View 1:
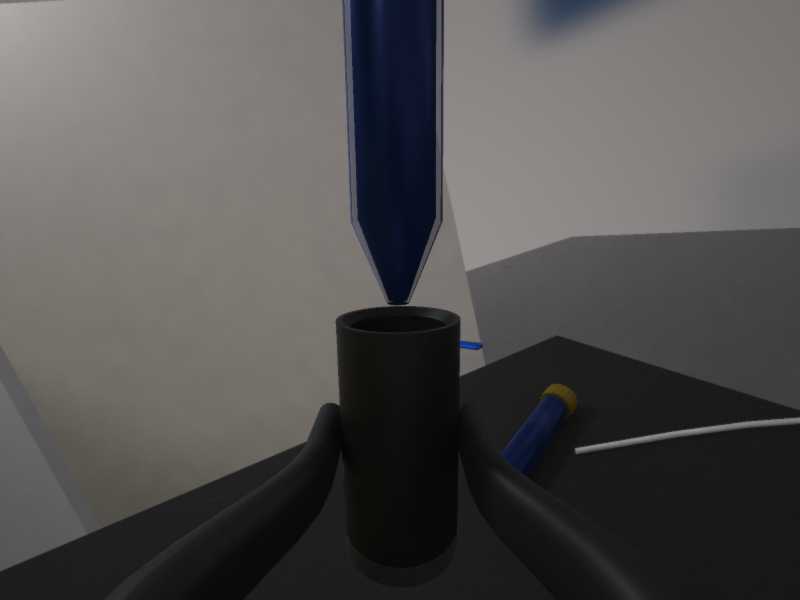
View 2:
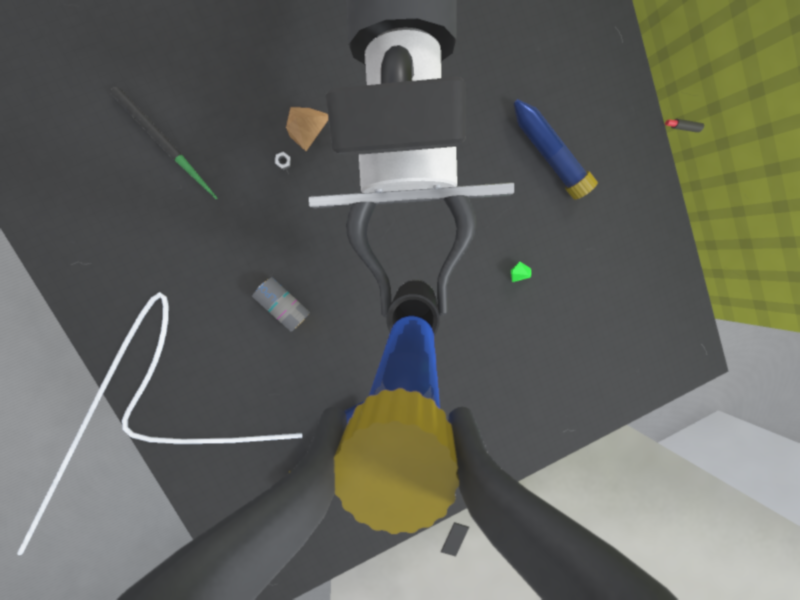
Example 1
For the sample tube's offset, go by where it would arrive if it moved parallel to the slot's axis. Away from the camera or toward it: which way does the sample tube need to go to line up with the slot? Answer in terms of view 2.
toward
